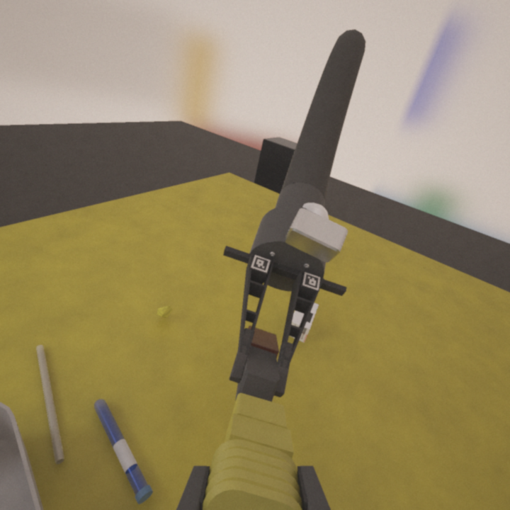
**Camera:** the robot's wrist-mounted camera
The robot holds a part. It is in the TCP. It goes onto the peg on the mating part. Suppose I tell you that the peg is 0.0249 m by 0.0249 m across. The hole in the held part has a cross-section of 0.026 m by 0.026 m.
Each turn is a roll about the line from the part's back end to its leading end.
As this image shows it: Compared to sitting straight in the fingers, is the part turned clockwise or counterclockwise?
Clockwise
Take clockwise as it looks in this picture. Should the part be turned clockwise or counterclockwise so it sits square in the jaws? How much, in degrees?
Counterclockwise, 16°
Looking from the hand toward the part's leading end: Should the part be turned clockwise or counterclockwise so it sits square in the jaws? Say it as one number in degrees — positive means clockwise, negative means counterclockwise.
-16
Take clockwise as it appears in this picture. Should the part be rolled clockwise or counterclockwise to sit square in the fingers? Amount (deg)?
Counterclockwise, 16°
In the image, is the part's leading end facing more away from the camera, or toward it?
Away
